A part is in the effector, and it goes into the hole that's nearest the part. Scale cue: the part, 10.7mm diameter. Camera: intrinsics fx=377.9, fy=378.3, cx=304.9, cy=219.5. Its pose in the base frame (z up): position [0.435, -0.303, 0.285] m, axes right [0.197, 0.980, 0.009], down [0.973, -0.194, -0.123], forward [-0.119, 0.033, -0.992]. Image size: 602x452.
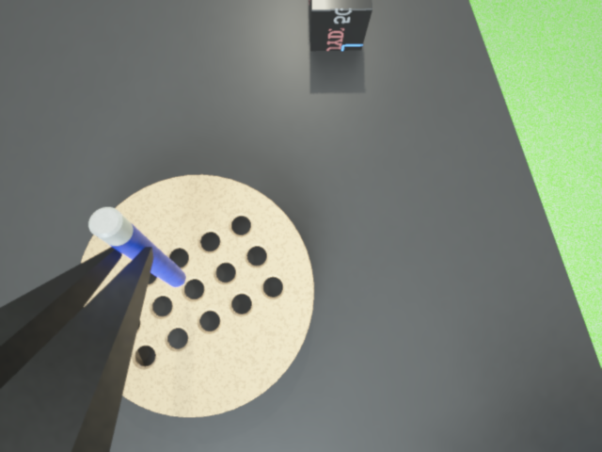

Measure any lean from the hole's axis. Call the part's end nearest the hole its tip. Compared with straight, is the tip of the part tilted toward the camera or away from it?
The tip is tilted 7° away from the camera.

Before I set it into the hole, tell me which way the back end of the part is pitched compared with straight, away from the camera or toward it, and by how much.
Toward the camera by 7°

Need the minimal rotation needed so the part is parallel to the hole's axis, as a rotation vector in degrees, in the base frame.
[7, 11, 0]

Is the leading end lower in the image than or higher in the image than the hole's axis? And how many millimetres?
5 mm higher

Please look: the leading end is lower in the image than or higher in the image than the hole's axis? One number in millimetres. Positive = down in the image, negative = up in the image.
-5

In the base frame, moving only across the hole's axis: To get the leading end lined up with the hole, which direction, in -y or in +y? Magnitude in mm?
2 mm +y

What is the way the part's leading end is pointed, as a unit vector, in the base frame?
[0.19, -0.12, -0.97]

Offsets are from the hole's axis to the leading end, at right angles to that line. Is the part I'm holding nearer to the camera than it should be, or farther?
It's farther than it should be.

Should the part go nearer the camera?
Yes

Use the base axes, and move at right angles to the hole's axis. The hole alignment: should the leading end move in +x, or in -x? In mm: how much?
5 mm +x

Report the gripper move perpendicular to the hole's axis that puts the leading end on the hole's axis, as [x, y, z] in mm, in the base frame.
[4.7, 1.6, 0.0]

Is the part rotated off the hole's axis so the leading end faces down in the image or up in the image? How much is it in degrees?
11 degrees down

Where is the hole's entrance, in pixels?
[193, 289]

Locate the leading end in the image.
[183, 283]

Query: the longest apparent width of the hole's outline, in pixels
21

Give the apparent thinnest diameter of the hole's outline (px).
20

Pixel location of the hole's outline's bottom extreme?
[195, 299]

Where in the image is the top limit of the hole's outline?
[192, 278]

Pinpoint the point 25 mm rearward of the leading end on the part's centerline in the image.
[174, 276]

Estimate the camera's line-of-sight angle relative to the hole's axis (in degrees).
16

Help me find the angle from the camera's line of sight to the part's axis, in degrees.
16

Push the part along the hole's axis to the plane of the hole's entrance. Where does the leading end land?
[190, 282]
